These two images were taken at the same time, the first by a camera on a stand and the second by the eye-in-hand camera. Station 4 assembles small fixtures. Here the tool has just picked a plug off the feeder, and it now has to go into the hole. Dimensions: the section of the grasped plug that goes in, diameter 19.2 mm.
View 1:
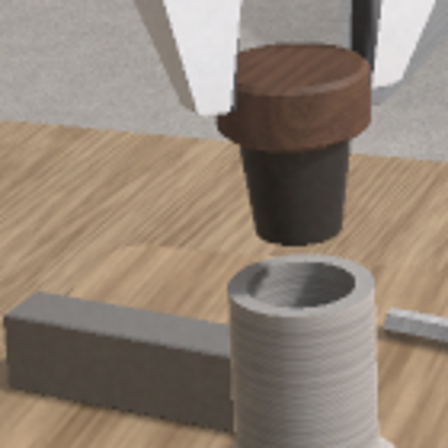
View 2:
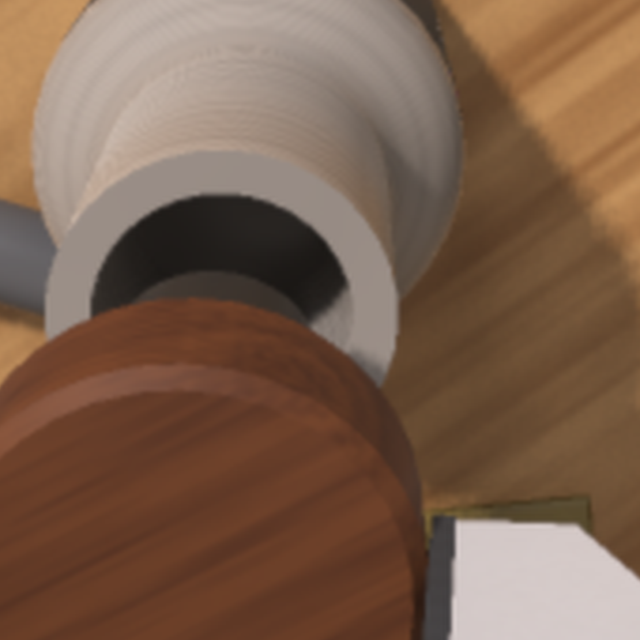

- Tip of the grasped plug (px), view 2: (212, 375)
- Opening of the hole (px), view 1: (301, 284)
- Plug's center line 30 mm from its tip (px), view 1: (291, 67)
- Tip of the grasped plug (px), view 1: (298, 228)
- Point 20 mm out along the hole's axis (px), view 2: (202, 435)
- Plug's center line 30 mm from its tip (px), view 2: (177, 605)

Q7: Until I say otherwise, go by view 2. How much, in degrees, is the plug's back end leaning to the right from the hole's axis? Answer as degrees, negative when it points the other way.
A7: 0.4
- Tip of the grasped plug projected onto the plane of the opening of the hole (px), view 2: (222, 318)
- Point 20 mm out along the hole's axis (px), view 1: (296, 178)
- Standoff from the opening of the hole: 11 mm
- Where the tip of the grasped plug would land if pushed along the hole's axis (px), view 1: (301, 284)
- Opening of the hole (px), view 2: (222, 318)
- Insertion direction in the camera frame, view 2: [-0.06, -0.24, 0.97]
